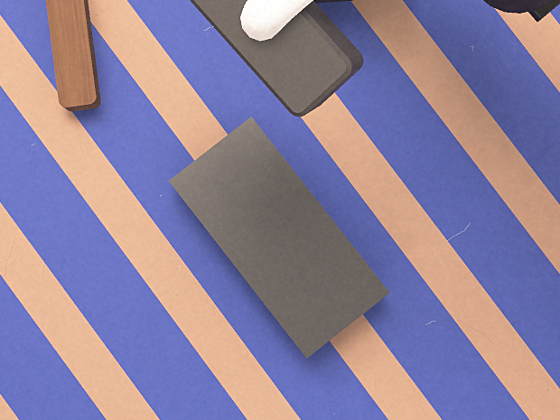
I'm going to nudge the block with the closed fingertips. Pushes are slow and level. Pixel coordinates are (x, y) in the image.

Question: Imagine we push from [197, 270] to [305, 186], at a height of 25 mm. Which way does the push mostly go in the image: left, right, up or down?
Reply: right

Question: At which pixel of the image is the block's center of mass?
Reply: [277, 236]

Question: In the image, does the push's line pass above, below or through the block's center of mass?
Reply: Above it

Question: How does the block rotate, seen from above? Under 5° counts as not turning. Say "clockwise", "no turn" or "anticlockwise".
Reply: clockwise
